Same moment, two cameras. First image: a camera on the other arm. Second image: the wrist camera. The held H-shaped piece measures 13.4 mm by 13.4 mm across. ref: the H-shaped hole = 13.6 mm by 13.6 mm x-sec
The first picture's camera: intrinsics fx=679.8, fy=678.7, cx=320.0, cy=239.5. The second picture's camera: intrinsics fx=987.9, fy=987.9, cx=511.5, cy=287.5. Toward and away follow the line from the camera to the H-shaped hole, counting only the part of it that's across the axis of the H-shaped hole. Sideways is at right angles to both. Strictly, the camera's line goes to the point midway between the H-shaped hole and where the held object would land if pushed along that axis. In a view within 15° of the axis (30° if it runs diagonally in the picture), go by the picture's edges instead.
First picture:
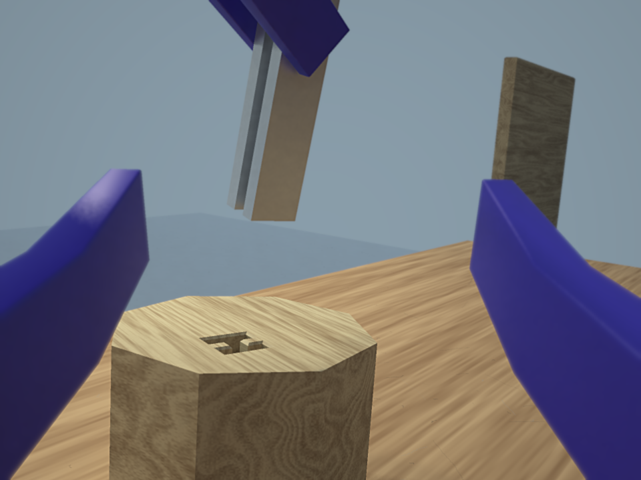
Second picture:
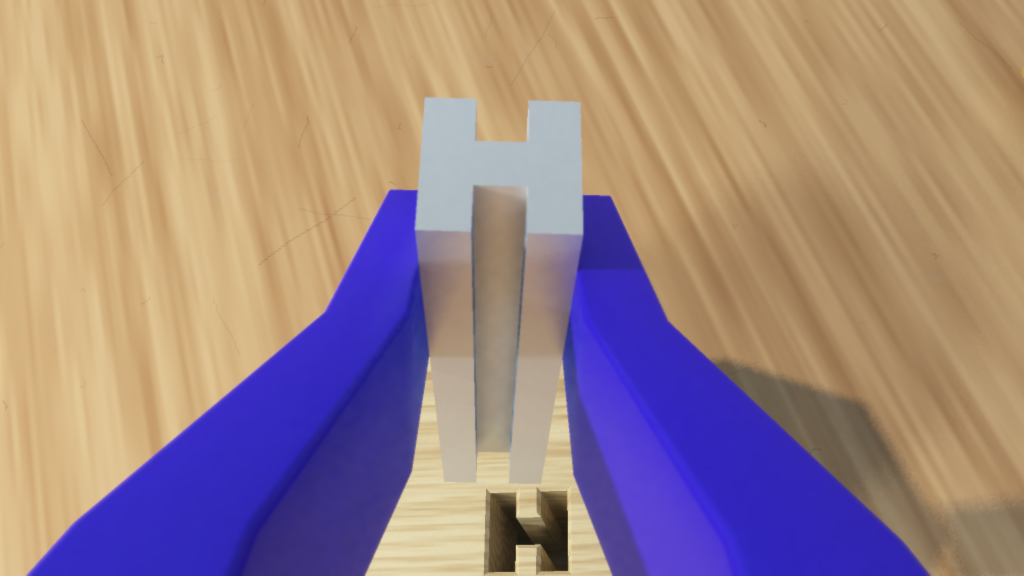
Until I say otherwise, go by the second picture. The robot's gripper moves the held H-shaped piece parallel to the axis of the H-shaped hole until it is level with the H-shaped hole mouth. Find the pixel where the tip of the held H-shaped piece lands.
(530, 499)
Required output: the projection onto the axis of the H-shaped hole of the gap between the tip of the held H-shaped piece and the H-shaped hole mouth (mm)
35.0 mm
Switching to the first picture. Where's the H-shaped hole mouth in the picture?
(236, 342)
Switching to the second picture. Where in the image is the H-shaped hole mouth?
(527, 530)
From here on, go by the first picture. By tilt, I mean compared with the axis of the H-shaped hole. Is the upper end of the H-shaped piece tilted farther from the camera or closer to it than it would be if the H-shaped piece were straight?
closer
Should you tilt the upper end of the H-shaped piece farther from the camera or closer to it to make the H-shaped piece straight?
farther
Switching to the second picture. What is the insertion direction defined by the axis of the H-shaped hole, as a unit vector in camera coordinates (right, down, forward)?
[0.16, 0.44, 0.88]
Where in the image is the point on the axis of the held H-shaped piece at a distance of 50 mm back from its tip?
(498, 259)
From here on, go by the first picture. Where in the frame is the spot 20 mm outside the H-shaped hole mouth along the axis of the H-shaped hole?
(239, 269)
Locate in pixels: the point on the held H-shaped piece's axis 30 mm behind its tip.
(281, 99)
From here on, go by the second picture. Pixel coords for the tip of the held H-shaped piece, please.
(493, 437)
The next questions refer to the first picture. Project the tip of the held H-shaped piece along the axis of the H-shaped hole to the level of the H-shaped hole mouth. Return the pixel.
(253, 340)
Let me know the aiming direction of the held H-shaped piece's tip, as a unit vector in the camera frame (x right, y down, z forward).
[-0.20, 0.94, 0.29]
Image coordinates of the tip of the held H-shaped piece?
(260, 212)
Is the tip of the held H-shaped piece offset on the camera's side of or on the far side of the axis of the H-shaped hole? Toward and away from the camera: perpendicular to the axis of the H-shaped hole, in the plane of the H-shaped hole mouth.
Far side
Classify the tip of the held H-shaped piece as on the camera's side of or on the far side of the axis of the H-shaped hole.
Far side
